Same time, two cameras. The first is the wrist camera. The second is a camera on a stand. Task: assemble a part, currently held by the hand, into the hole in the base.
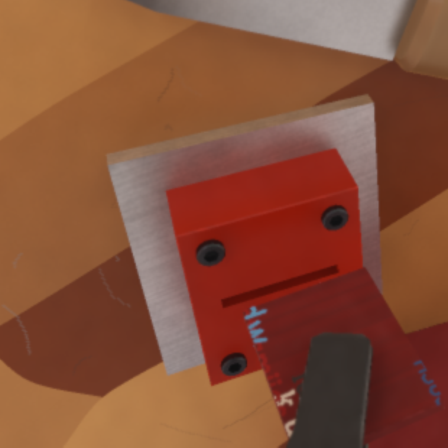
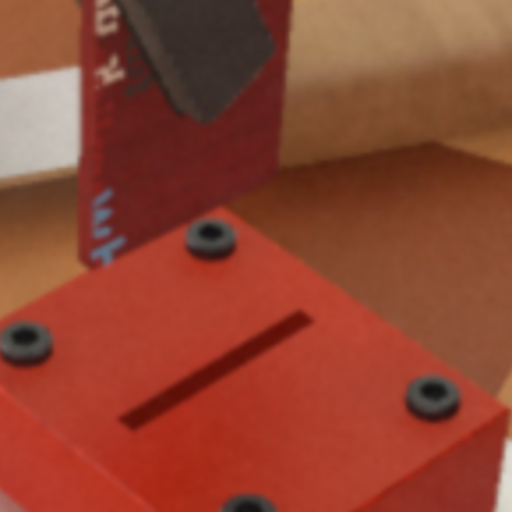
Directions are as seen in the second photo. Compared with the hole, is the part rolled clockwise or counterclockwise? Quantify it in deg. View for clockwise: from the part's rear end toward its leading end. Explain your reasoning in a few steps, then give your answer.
Across its leading end, its midline runs from (84, 268) to (269, 175)
Matched to the hole, that would run from (84, 267) to (269, 176)
So it's rolled about 0°
Final answer: 0°

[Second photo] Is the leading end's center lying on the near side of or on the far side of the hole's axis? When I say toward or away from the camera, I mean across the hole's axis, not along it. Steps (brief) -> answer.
The second photo: leading end at (179, 220), hole at (218, 368)
The first photo: leading end at (305, 291), hole at (281, 285)
Let g be the gap along the axis, d the offset away from the second photo's camera, and s the offset to the right in the second photo
s ≈ -3.9 mm
In the second photo it looks 13.9 mm out along the axis: 0.75 g + 0.66 d + 0.01 s = 13.9
In the first photo it looks 2.6 mm out along the axis: 0.72 g - 0.44 d + 0.54 s = 2.6
Solving: g = 11.5 mm, d = 8.1 mm
Final answer: Far side

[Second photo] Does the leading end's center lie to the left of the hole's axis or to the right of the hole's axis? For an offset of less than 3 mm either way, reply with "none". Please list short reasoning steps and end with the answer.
Leading end at (179, 220), hole at (218, 368)
Gap along the axis ≈ 11.4 mm
Pushed straight in, it lands at (179, 313)
Its miss has a component of 39.4 px left
Scale that way ≈ 10.13 px/mm
Offset = 39.4 / 10.13 = 3.9 mm
Final answer: Left

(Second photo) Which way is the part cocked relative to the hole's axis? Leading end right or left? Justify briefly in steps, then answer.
Leading end at (179, 220)
10 mm back along its center line: (184, 130)
If it were straight, that would be at (179, 132)
The difference has a component of 5.0 px right
At about 10.82 px/mm, that's 5.0 / 10.82 = 0.5 mm
Its rear end leans asin(0.5 / 10) = 3° that way, so its leading end points left
Final answer: Left

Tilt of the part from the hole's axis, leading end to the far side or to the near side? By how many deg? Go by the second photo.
2° to the near side

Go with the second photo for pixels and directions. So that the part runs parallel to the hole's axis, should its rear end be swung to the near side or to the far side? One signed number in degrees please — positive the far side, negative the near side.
-2

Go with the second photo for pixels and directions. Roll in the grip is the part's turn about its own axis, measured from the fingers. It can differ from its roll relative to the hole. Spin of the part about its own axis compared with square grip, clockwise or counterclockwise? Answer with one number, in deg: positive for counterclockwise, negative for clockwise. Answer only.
0
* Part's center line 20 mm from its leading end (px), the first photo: (345, 375)
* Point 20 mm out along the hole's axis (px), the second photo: (221, 200)
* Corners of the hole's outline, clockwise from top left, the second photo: (115, 418), (299, 308), (316, 321), (133, 432)
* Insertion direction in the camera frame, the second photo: [-0.06, 0.64, 0.77]
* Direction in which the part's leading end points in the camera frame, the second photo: [-0.10, 0.66, 0.75]
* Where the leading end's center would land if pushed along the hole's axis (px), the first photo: (289, 251)

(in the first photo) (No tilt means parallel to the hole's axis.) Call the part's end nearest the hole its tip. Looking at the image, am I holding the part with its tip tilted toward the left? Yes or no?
Yes

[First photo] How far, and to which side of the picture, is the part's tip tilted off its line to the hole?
3° to the left
